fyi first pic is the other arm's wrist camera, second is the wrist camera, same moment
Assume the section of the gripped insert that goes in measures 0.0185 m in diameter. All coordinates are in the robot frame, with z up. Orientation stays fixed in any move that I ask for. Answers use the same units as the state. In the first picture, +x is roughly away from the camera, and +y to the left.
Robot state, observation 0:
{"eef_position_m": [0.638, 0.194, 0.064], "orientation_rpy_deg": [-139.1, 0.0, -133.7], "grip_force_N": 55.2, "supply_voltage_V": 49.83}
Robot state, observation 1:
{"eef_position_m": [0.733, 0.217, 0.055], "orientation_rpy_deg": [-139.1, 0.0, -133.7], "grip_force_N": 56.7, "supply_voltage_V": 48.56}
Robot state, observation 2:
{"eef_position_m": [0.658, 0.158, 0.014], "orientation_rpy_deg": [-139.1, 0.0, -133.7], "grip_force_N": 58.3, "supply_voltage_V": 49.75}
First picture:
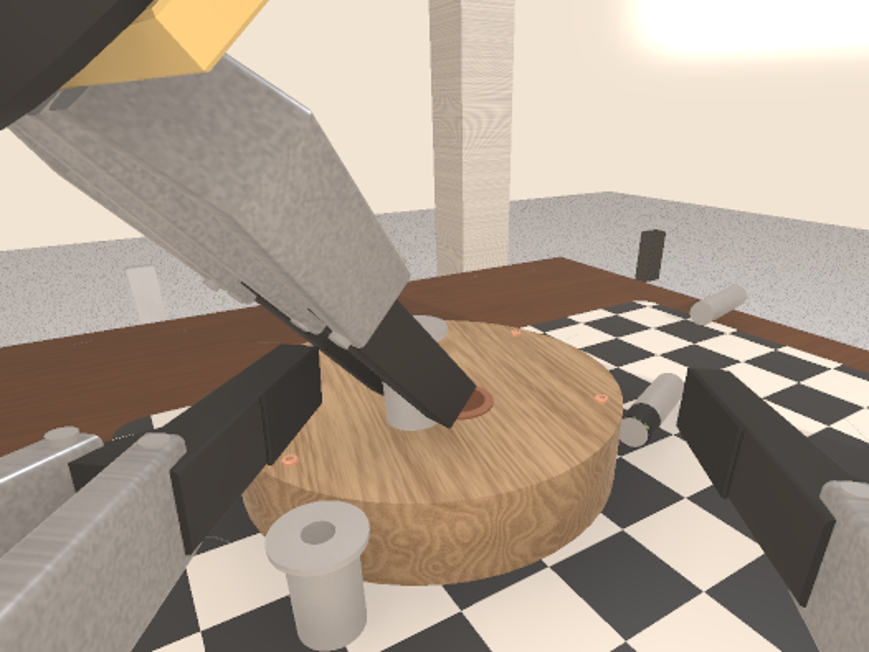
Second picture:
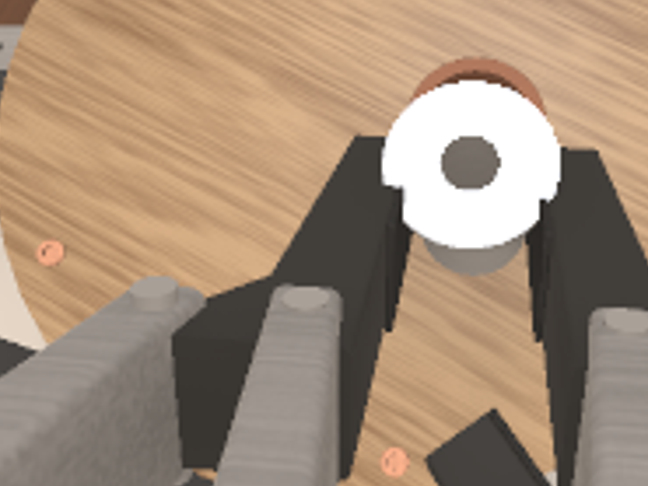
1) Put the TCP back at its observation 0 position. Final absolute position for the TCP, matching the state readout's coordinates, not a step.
[0.638, 0.194, 0.064]
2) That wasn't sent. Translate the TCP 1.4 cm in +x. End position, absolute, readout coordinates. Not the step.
[0.672, 0.158, 0.014]
